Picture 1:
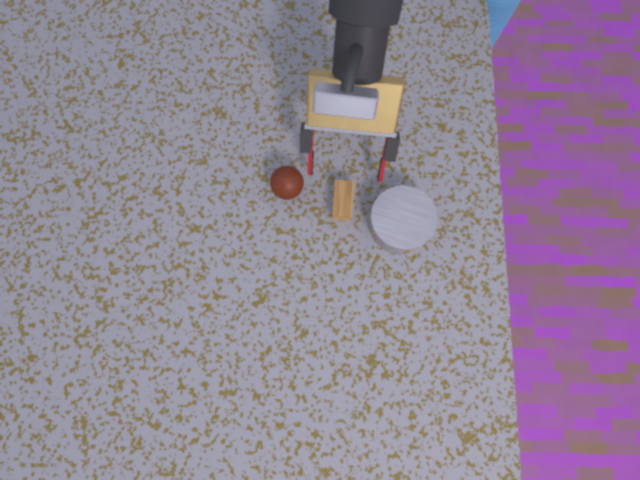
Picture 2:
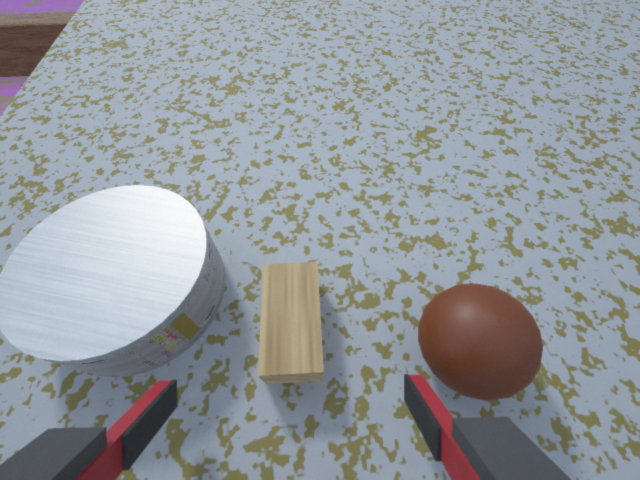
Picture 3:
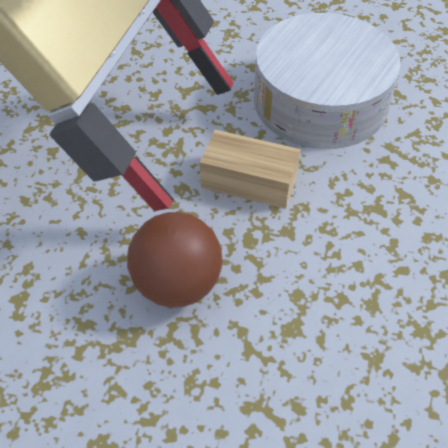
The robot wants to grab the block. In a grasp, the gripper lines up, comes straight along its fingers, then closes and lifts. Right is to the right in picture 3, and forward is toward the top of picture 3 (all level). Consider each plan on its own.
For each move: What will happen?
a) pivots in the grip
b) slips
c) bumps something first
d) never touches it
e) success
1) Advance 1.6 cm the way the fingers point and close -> e
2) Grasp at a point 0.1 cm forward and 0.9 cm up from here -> d
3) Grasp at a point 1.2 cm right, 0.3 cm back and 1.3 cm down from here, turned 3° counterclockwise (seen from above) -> e
